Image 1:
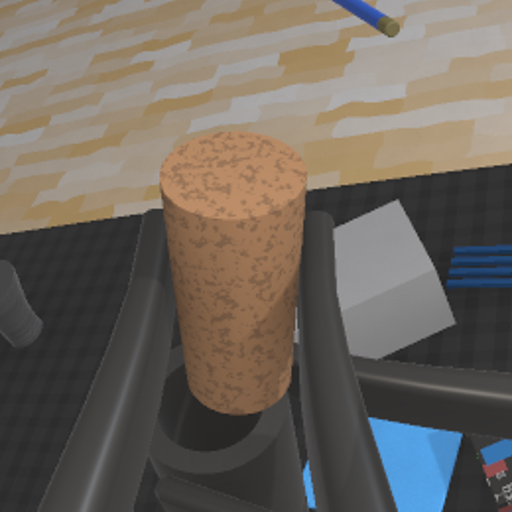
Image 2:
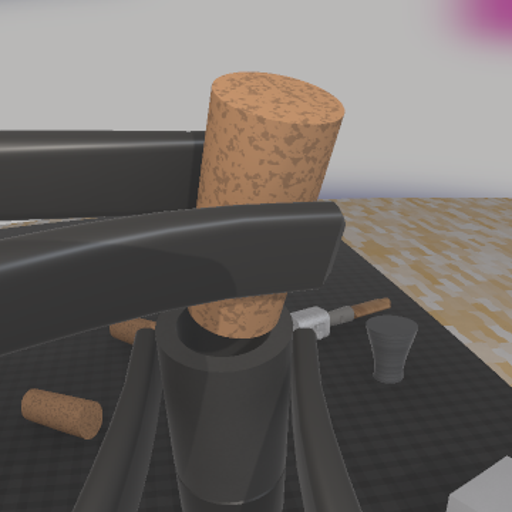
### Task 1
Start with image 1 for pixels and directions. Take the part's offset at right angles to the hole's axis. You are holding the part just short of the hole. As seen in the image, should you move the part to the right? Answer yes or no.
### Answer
No
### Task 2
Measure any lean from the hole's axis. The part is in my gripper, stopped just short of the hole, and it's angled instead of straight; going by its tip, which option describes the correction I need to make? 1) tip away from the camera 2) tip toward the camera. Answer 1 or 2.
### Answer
1
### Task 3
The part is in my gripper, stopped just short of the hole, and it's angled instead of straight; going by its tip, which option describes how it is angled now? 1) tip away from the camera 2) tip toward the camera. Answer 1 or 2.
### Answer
2
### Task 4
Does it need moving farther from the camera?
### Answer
Yes.
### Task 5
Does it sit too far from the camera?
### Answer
No.
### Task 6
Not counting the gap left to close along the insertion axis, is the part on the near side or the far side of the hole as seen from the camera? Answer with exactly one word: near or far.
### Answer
near
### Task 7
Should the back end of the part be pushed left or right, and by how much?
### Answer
Left, 8°
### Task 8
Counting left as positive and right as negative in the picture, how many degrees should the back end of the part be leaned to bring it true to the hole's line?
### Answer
8°
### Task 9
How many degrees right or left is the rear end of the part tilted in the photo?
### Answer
8° right.
